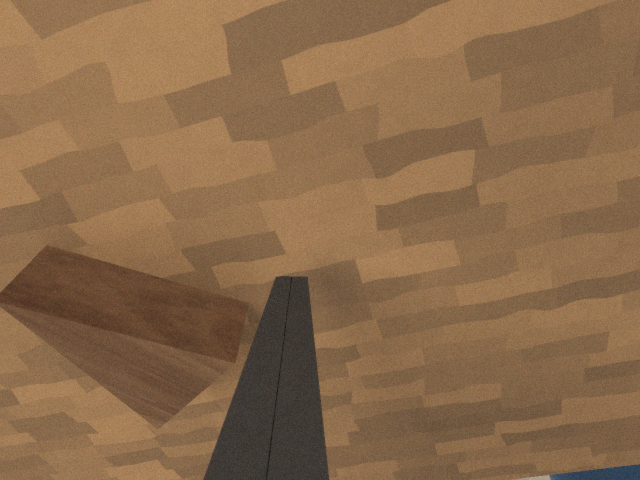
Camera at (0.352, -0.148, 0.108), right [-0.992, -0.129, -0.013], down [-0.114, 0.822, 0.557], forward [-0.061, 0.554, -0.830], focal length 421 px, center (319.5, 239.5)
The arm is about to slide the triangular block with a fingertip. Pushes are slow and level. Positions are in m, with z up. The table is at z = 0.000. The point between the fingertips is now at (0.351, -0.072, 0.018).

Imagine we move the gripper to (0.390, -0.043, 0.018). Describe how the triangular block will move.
It slides, and turns clockwise by about 15° (seen from above).

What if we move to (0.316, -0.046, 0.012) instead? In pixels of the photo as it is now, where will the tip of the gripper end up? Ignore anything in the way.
(393, 347)
